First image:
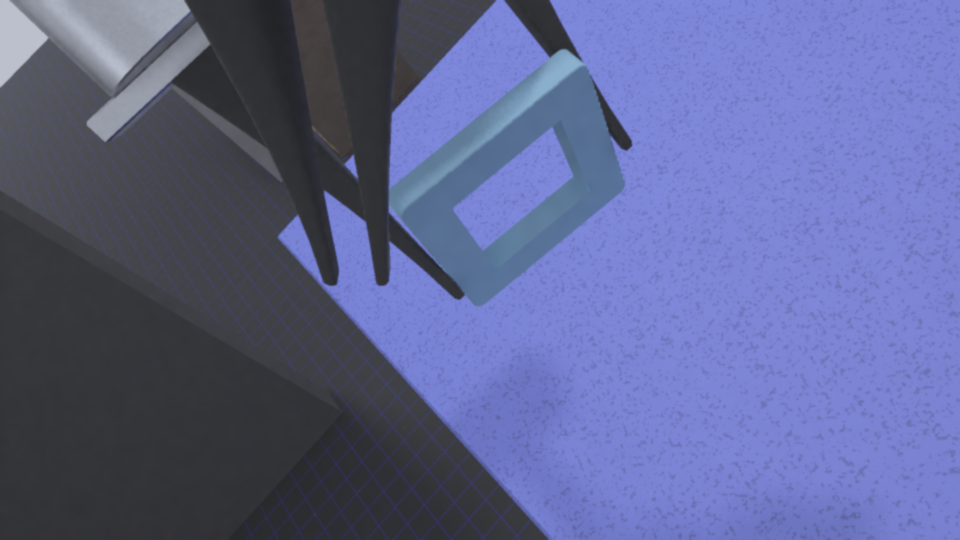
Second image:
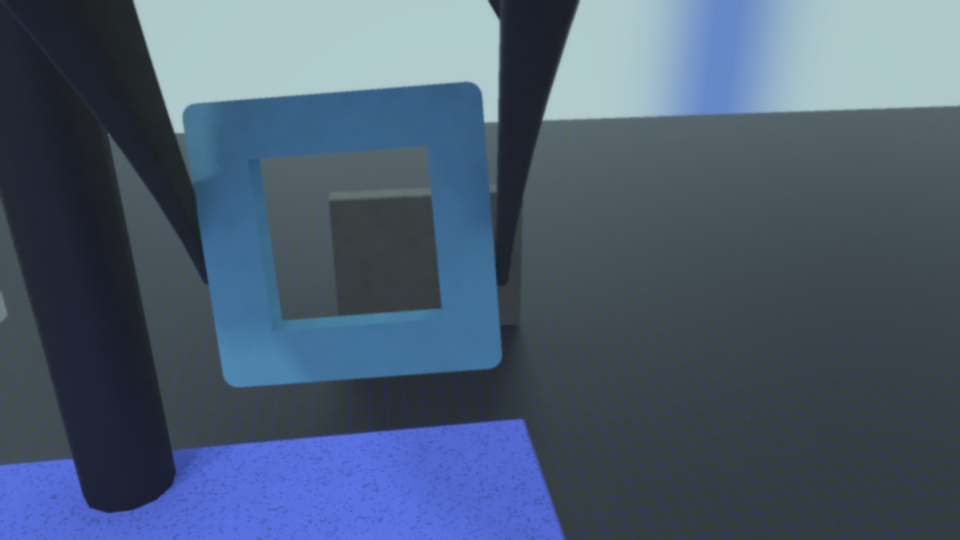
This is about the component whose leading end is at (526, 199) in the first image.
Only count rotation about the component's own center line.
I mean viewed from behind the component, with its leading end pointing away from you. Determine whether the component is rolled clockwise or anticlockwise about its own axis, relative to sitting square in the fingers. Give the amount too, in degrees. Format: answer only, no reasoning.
anticlockwise, 4°
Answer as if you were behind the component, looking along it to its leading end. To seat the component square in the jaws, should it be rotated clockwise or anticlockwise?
clockwise
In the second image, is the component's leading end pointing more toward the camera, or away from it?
away
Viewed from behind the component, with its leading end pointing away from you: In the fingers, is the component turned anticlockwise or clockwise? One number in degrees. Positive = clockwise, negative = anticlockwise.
-4
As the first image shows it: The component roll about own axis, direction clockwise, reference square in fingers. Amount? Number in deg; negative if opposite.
4
